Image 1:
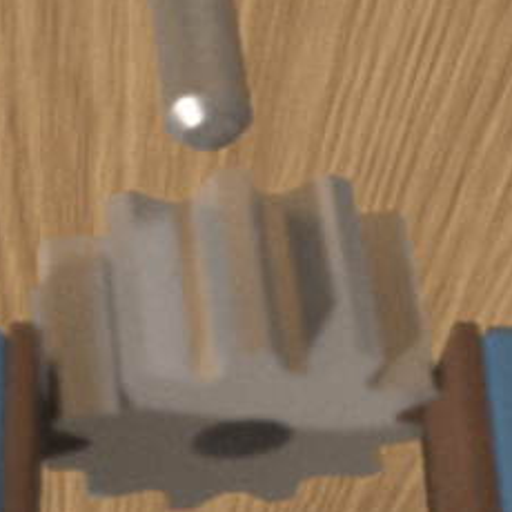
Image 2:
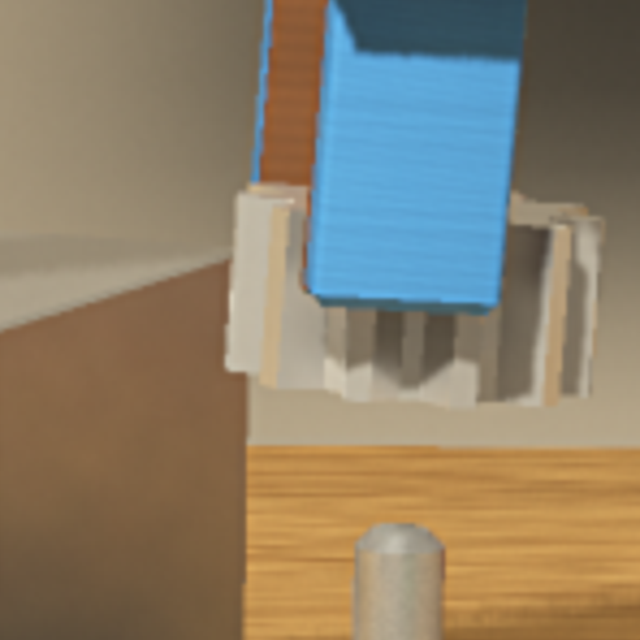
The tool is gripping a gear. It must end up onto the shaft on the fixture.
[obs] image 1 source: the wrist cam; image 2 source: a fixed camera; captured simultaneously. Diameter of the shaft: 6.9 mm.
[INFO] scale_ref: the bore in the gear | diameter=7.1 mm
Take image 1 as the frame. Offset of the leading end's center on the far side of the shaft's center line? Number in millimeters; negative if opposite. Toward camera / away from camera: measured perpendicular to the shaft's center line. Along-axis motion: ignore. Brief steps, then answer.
Image 1: leading end at (218, 268), shaft at (210, 135)
Image 2: leading end at (407, 378), shaft at (399, 528)
Let g be the gap along the axis, d the offset away from image 1's camera, and s the offset to the right in image 1
s ≈ -0.8 mm
In image 1 it looks 9.6 mm out along the axis: 0.81 g + 0.58 d = 9.6
In image 2 it looks 0.3 mm across the axis (right is positive): 0.96 d - 0.28 s = 0.3
Solving: g = 11.8 mm, d = 0.1 mm
So: 0.1
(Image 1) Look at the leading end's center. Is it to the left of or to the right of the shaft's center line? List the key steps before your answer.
Leading end at (218, 268), shaft at (210, 135)
Gap along the axis ≈ 11.7 mm
Pushed straight on, it lands at (200, 137)
Its miss has a component of 10.0 px to the left
Scale that way ≈ 13.25 px/mm
Offset = 10.0 / 13.25 = 0.8 mm
So: left
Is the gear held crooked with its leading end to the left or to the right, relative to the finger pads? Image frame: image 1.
left
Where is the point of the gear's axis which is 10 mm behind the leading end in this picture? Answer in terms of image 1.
(235, 395)
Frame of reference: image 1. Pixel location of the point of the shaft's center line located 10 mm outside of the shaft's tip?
(226, 246)
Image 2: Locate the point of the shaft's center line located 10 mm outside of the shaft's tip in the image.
(402, 398)
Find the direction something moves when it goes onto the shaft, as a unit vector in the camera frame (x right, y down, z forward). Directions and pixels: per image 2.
[0.00, 0.99, 0.13]
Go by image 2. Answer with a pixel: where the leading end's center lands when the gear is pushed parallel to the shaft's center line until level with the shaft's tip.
(404, 530)
